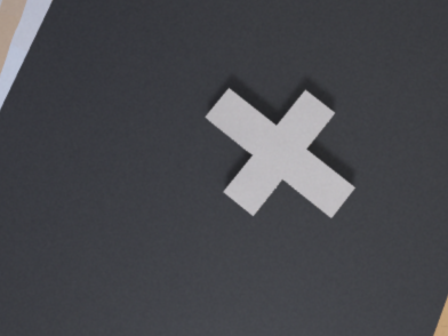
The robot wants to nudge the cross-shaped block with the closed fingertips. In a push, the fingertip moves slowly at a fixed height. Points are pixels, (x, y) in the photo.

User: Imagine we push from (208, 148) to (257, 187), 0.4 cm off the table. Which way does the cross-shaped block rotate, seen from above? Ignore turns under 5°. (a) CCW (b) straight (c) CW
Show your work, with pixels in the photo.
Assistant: In the photo, it goes mostly right.
The center of mass is at (279, 152).
The push's line passes below the center of mass.
Pushing right, below the center of mass, turns it counterclockwise.
Answer: a
